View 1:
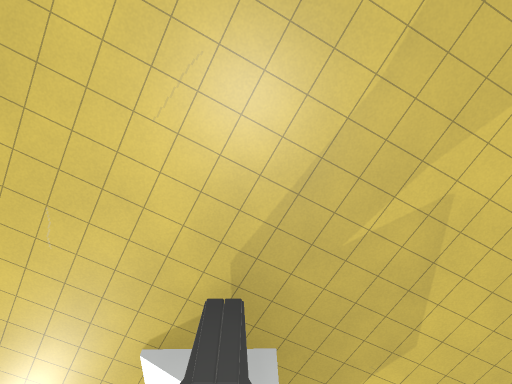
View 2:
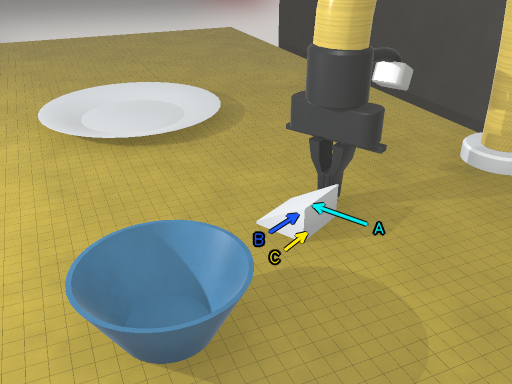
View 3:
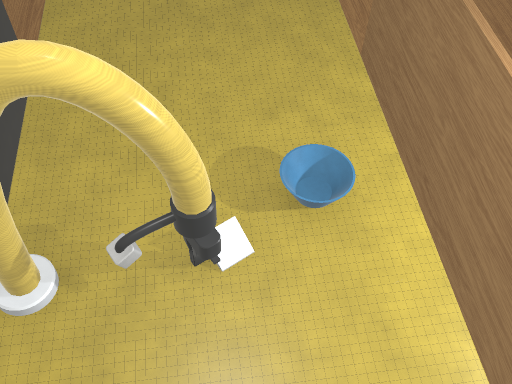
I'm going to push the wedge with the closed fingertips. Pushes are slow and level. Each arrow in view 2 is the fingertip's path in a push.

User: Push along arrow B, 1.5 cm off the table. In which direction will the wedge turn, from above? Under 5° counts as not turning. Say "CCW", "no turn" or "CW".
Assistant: no turn
